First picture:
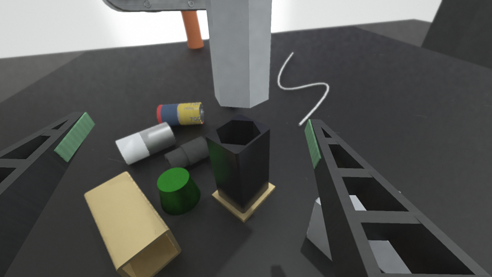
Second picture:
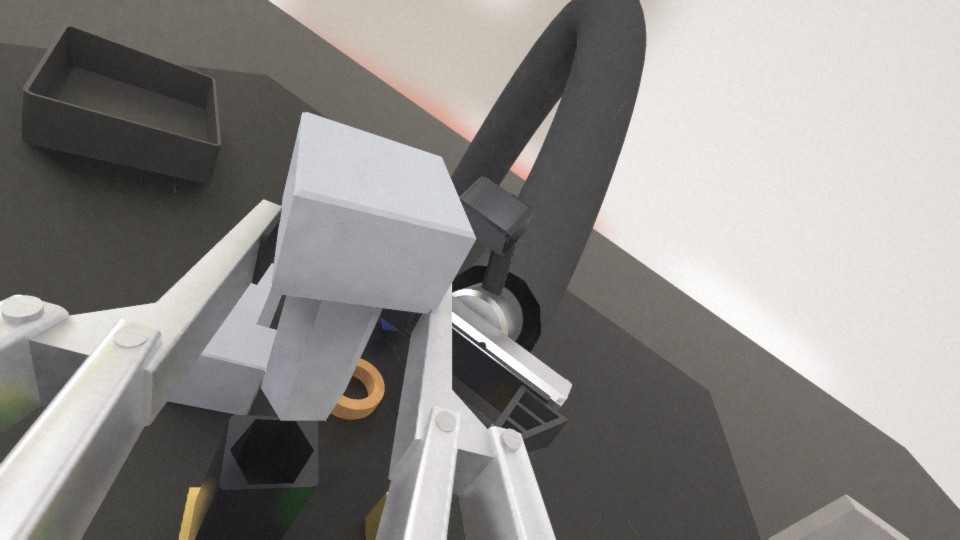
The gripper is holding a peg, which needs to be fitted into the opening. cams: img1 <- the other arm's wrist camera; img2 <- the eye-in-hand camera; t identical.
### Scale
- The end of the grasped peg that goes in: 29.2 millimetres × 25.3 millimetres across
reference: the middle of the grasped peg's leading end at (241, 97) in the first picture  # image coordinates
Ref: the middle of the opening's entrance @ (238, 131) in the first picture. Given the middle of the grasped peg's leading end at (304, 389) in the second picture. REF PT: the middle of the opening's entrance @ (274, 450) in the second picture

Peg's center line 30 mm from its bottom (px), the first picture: (238, 34)
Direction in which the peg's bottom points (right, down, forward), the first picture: [0.02, 0.85, 0.53]
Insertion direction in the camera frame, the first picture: [0.05, 0.78, 0.62]
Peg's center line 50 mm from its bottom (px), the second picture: (340, 293)
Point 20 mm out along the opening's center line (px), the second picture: (290, 419)
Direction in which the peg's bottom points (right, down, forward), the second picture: [-0.44, 0.73, 0.52]
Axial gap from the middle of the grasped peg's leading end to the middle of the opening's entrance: 27 mm
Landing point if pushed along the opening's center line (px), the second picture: (282, 432)
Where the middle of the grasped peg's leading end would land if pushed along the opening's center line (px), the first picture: (244, 138)

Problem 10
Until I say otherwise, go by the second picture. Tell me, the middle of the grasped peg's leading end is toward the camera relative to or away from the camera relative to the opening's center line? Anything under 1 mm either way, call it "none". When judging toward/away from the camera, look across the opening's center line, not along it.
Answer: Away

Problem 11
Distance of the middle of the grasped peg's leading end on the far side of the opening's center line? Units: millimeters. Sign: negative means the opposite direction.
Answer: 8

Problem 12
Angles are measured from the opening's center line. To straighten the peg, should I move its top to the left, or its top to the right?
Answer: Top to the right

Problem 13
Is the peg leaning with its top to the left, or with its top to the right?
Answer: Top to the left

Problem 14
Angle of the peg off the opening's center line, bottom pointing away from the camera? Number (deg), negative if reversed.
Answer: 5

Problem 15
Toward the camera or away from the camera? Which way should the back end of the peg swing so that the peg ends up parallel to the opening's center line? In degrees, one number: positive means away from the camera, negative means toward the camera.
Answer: 5

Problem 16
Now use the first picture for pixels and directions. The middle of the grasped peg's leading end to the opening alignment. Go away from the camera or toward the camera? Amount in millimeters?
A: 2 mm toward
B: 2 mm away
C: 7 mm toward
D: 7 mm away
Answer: D
